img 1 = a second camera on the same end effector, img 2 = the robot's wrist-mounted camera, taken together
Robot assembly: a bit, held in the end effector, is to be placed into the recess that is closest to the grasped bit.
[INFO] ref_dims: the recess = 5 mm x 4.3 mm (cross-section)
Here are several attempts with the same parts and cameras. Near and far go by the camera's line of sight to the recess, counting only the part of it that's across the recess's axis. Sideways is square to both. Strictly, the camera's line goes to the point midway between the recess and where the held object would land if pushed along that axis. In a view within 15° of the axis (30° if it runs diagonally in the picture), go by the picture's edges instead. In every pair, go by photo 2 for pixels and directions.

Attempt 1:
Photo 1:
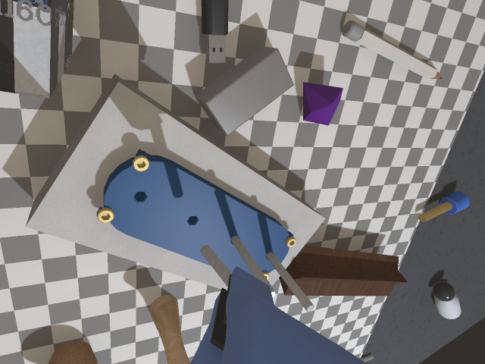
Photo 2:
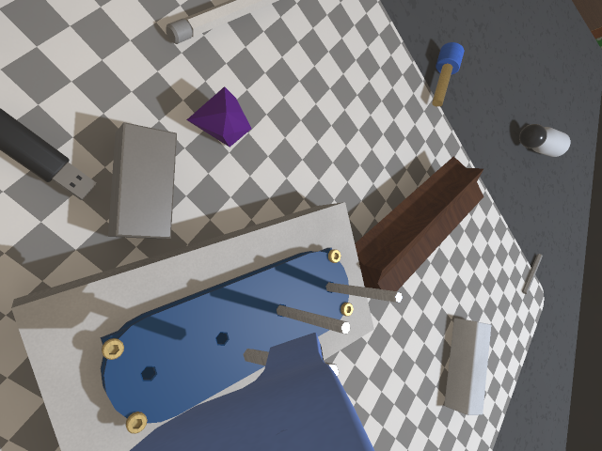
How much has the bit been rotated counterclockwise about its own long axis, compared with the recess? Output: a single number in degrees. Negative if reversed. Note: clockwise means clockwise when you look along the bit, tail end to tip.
0
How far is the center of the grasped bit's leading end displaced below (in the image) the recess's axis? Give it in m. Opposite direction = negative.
0.0008
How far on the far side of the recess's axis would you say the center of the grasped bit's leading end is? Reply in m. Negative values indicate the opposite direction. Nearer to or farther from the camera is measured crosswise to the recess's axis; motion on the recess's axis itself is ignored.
0.0009
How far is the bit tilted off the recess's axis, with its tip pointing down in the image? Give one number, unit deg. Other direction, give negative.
6
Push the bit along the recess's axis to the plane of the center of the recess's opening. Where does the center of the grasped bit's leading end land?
[223, 341]
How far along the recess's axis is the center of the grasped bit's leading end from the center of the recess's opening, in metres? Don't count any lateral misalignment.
0.0213 m

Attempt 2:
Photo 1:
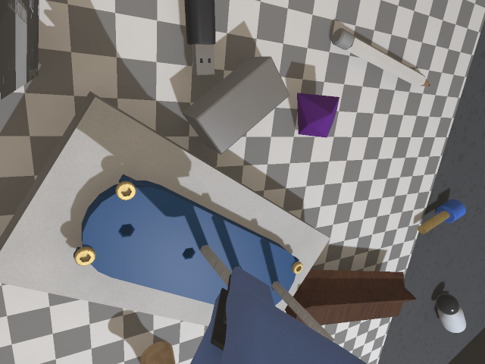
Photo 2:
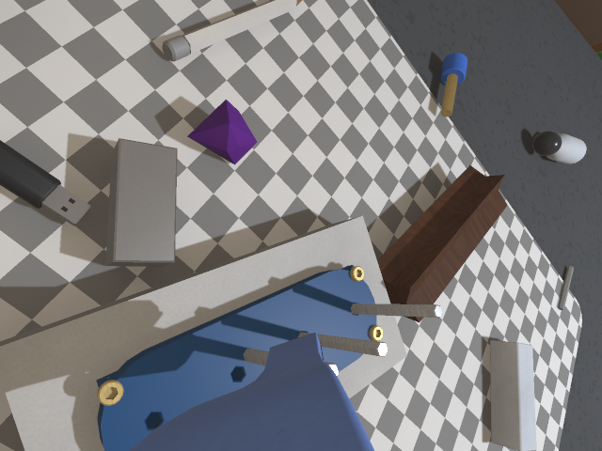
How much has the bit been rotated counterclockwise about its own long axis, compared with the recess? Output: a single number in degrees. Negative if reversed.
3
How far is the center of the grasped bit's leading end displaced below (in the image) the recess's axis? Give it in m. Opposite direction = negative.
-0.0068
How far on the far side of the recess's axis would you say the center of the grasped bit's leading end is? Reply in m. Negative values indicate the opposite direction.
0.0014
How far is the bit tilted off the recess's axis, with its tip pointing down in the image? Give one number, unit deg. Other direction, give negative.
1
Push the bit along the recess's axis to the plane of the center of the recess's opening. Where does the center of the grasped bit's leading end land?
[248, 354]
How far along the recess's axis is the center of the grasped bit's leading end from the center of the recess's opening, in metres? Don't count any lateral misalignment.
0.0002 m

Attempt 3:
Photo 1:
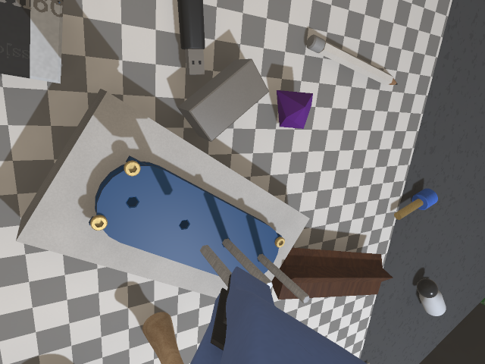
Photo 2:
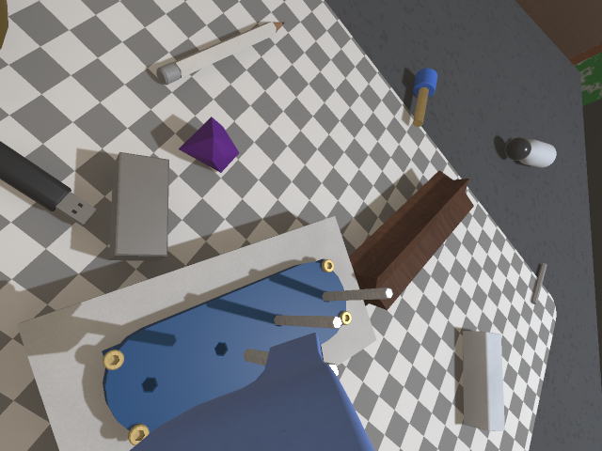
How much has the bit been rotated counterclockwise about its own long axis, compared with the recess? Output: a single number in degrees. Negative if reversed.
0
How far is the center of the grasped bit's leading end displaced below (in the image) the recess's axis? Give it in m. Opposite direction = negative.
0.0000
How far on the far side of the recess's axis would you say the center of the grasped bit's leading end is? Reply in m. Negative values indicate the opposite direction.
0.0000
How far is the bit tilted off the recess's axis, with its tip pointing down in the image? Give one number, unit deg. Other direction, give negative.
0
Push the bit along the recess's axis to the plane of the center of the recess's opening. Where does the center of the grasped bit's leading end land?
[221, 349]
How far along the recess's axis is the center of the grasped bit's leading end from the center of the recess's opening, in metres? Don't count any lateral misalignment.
0.0250 m

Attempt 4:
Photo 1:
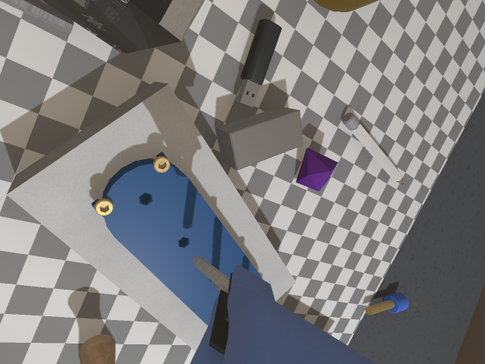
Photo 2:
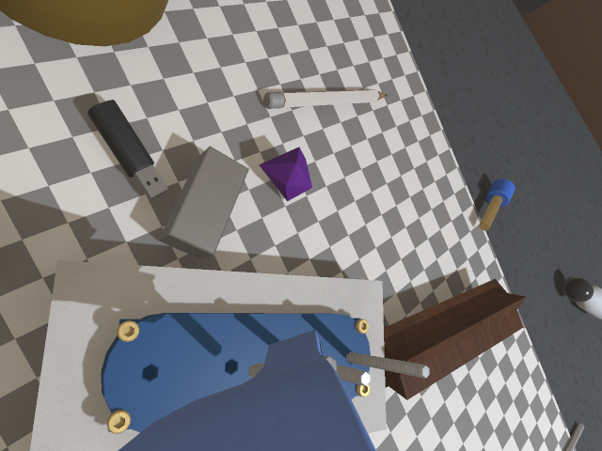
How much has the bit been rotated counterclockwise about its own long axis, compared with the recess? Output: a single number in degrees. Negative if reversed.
-1
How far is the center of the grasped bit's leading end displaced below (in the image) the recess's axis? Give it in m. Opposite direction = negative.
-0.0010
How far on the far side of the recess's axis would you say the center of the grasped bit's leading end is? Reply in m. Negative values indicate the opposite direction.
0.0024
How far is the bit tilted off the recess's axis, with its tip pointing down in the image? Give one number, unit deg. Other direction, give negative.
8
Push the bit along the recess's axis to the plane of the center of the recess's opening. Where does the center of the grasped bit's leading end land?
[238, 365]
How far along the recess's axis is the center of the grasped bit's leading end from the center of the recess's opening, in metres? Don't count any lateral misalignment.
0.0131 m
